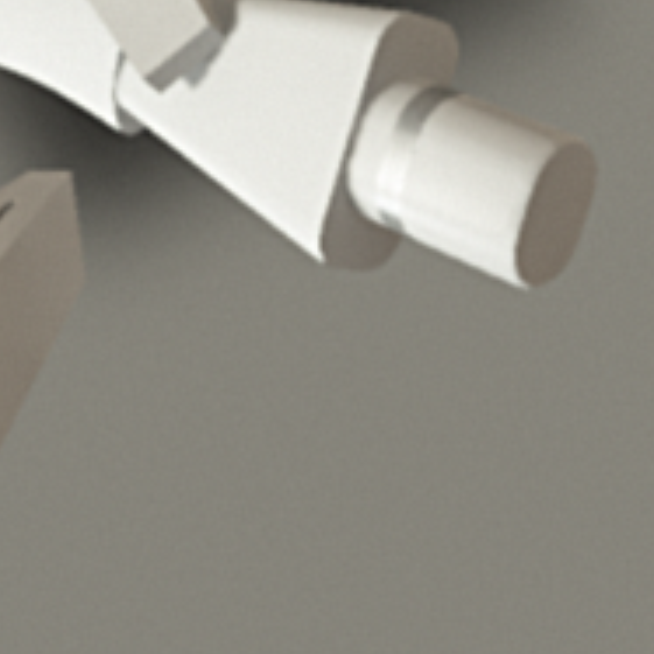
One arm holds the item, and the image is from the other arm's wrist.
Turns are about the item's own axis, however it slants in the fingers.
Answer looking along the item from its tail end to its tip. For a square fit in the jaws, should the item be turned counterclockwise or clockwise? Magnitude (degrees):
counterclockwise, 21 degrees

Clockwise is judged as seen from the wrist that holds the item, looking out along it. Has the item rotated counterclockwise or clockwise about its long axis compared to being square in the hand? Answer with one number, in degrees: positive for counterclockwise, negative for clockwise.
-21

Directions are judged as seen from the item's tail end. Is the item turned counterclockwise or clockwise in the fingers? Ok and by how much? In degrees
clockwise, 21 degrees

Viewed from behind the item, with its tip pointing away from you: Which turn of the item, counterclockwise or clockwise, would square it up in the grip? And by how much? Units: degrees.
counterclockwise, 21 degrees
